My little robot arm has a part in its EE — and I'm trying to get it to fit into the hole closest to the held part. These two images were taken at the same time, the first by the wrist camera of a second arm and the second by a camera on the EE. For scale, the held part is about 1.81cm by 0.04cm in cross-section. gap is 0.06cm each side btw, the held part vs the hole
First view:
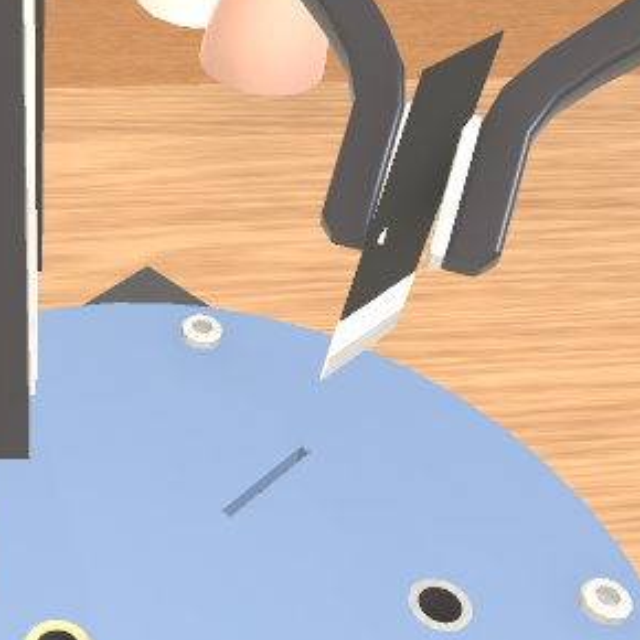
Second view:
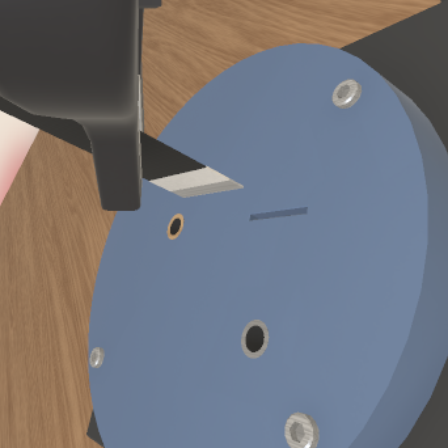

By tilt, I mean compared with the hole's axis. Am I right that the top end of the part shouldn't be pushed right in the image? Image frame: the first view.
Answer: Yes
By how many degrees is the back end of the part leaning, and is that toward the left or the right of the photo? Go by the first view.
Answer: 2°, toward the right.
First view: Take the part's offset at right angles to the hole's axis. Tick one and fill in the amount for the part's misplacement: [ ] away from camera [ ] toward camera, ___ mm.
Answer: Away from camera, 4.1 mm
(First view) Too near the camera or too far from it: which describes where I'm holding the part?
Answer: Too far from it.
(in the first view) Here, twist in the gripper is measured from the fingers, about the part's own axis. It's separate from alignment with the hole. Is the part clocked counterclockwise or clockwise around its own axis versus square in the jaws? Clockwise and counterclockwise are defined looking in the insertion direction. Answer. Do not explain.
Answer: Clockwise
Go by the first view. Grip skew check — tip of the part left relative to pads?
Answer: Yes
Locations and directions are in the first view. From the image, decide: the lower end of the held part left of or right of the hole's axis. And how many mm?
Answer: Right, 7.6 mm
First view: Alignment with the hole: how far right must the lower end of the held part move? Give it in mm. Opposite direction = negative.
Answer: -7.6
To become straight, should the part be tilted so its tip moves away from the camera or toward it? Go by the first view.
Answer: It should be tilted so its tip moves away from the camera.
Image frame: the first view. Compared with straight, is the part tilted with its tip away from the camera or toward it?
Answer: It's tilted with its tip toward the camera.
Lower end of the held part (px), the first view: [358, 352]
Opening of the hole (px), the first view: [266, 479]
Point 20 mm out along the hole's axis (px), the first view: [291, 385]
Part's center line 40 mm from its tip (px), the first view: [449, 93]
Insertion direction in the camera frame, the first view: [-0.05, 0.73, 0.68]
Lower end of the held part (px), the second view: [211, 192]
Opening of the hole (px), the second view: [275, 213]
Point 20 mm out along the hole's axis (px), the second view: [215, 184]
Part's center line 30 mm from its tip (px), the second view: [89, 130]
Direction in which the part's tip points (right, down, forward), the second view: [0.77, 0.35, 0.54]
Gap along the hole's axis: 25.7 mm
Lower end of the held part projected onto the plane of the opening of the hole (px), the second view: [294, 230]
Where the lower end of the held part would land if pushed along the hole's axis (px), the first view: [320, 474]
